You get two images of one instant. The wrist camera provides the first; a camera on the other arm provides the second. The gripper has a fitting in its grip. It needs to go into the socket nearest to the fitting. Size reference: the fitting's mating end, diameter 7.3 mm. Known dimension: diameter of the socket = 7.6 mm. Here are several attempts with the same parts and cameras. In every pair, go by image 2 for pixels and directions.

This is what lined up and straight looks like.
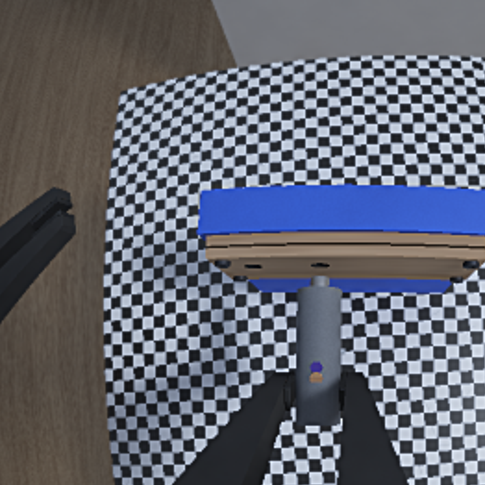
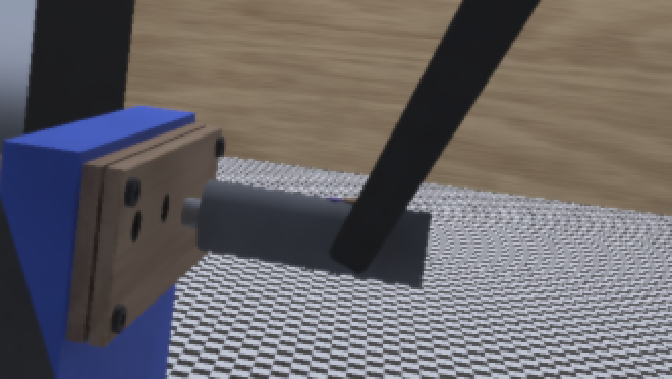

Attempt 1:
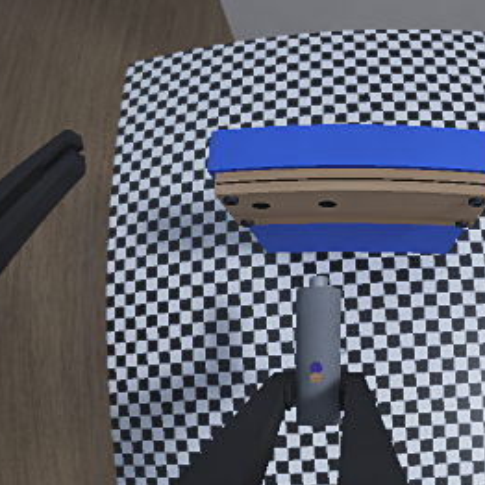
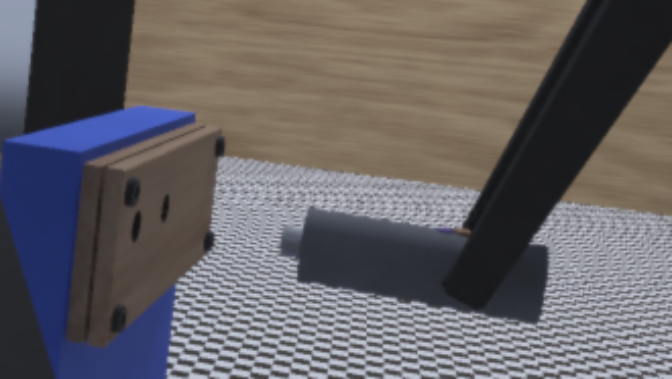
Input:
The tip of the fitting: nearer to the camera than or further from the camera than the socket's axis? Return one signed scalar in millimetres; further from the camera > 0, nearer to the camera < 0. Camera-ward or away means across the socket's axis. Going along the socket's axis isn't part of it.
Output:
-2.3
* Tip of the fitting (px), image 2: [282, 240]

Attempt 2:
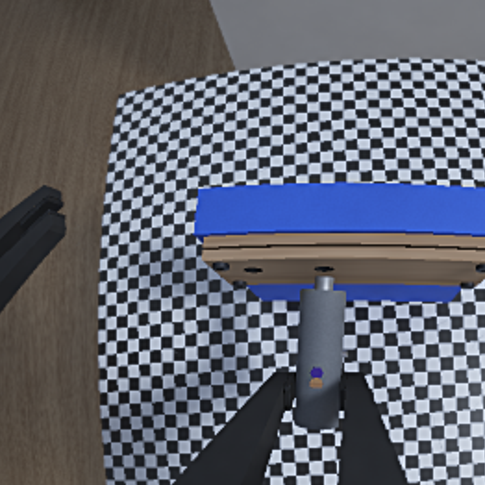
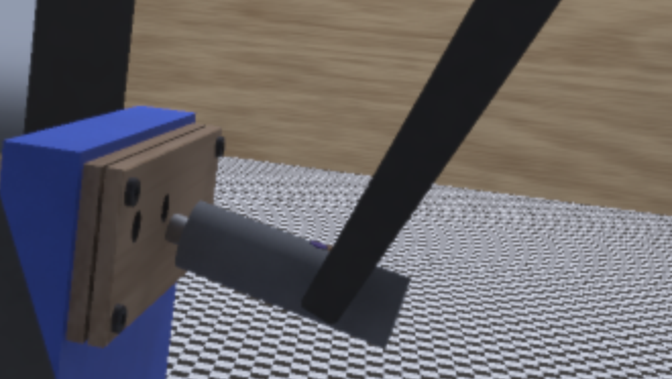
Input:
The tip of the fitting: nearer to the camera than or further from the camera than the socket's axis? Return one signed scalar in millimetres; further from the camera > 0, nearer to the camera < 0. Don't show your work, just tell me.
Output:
+0.7
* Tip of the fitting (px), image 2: [170, 226]

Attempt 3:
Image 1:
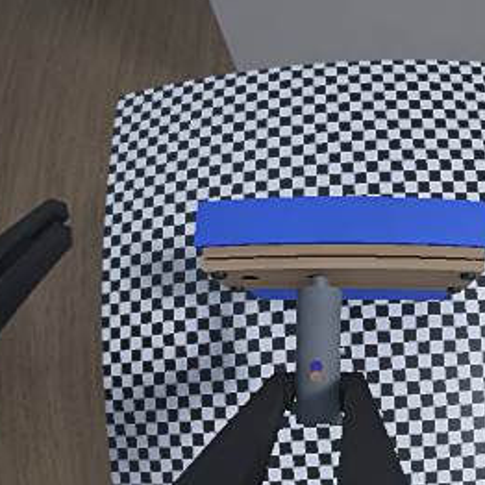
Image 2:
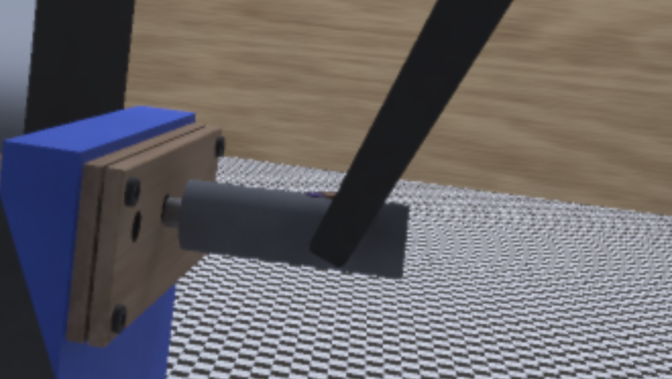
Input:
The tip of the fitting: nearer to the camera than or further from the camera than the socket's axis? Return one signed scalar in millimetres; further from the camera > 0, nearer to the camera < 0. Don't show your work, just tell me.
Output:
+0.9
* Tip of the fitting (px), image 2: [166, 212]

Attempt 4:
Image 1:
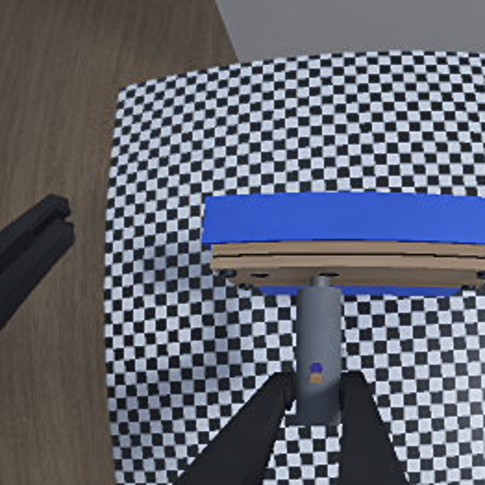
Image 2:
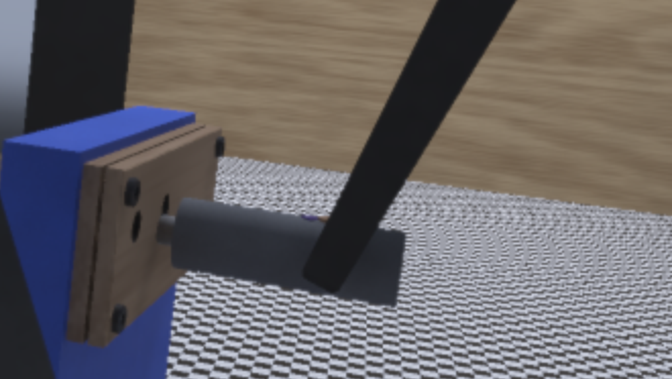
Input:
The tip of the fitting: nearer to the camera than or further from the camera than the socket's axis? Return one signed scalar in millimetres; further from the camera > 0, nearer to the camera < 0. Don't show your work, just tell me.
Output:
-3.0
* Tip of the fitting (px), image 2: [160, 229]
